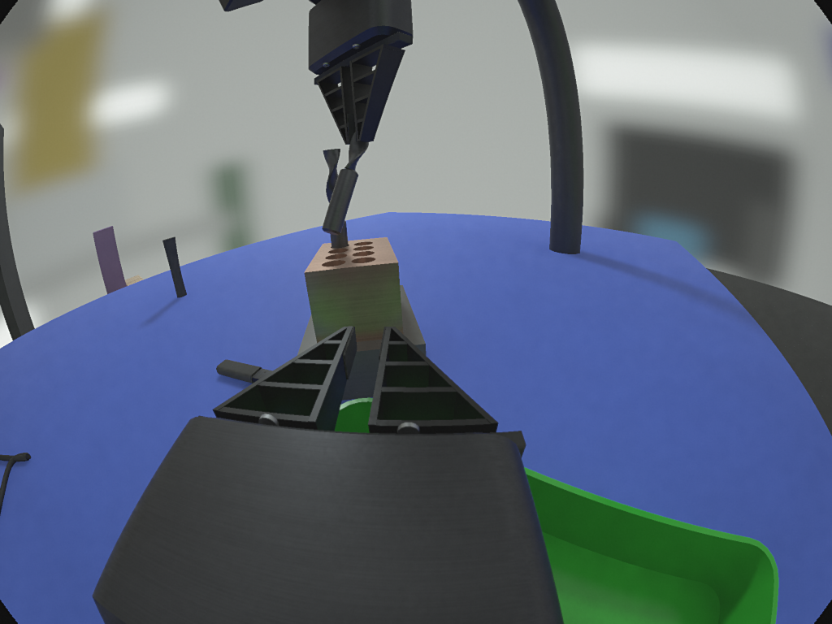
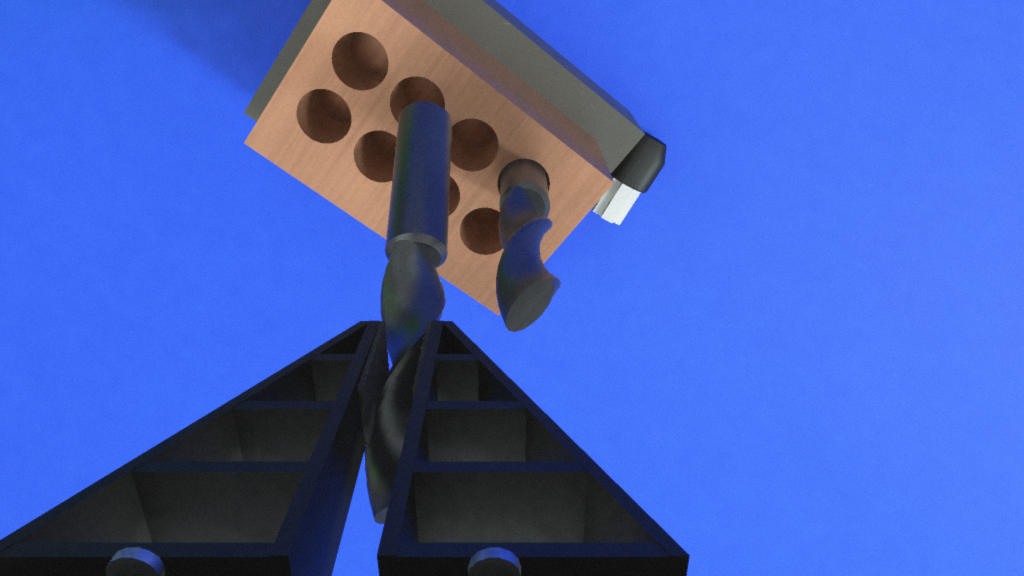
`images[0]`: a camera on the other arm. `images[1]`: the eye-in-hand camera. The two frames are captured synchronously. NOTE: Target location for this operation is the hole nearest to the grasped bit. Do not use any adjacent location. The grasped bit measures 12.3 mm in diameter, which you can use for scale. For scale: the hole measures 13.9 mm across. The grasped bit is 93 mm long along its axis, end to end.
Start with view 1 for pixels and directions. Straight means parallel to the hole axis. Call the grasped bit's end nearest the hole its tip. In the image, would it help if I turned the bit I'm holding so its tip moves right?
Yes
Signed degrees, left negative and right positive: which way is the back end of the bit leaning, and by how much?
+21.9°
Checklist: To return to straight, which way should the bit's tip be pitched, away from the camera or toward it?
The tip should be pitched 16.3° away from the camera.
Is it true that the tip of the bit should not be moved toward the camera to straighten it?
Yes
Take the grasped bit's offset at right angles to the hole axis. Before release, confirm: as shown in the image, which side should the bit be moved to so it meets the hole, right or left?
Right
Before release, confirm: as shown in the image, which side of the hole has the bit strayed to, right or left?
Left
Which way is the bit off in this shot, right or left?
It's off to the left.
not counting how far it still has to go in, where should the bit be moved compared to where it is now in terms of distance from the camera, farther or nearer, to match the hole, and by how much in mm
nearer, 3 mm
